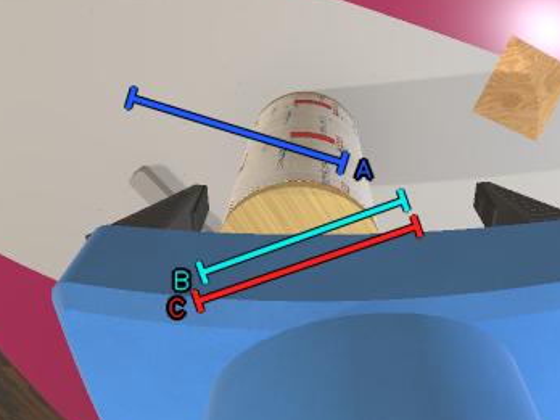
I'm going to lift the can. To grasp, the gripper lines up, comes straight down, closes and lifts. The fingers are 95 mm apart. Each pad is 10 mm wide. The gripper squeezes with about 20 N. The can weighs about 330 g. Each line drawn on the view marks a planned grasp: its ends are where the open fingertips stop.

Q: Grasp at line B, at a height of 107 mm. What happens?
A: It's held firmly, and lifts cleanly.
